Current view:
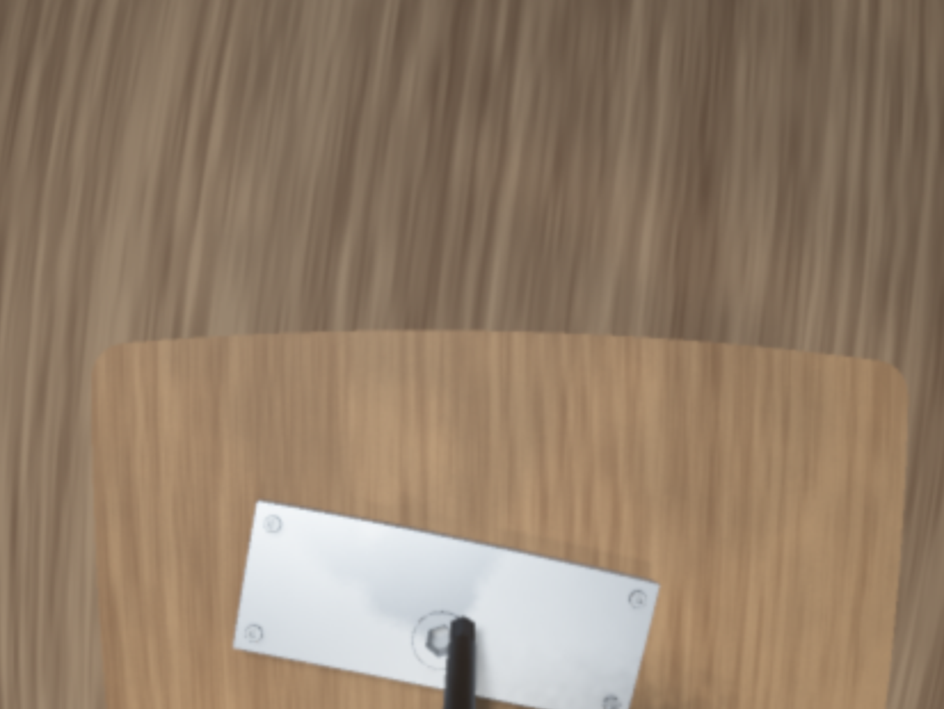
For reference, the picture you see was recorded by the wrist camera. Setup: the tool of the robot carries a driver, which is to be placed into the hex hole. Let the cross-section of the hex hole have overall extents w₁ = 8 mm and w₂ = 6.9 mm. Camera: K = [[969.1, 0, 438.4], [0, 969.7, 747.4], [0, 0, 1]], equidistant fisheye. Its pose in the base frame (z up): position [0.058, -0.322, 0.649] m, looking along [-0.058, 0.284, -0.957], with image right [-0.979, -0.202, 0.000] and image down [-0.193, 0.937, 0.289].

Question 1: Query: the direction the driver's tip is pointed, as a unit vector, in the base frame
[0.03, -0.37, -0.93]

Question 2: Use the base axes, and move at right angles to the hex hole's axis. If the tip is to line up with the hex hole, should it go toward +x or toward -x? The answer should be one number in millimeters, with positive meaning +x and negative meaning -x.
4

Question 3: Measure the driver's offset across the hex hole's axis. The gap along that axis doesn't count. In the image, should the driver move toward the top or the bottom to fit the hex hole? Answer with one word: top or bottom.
bottom

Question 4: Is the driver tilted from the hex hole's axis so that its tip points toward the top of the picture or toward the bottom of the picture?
up

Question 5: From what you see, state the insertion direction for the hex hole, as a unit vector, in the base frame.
[0.00, 0.00, -1.00]

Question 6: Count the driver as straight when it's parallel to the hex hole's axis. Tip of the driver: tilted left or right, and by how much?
Right by 3°

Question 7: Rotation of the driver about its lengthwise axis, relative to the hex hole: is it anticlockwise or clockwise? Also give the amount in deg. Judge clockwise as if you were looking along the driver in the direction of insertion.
12 degrees anticlockwise

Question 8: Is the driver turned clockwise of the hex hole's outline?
No.

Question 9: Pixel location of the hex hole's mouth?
(441,641)

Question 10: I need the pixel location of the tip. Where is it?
(463,627)

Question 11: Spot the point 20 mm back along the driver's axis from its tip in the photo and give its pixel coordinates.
(460,670)

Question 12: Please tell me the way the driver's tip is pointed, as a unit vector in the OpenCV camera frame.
[0.05, -0.62, 0.78]

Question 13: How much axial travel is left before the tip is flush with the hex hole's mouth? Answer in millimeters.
Hard to tell when looking along the axis: about 7 to 35 mm. A look from the side would help.

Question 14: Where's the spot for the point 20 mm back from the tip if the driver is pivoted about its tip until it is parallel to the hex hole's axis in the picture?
(465,641)

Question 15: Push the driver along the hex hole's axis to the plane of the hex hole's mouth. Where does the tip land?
(461,618)
